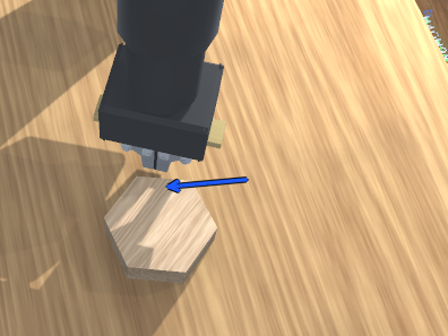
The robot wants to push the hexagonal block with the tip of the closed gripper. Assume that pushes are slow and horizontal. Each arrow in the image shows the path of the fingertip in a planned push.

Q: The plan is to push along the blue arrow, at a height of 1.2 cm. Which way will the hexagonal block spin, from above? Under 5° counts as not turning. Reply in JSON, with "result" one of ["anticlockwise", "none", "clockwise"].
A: {"result": "anticlockwise"}
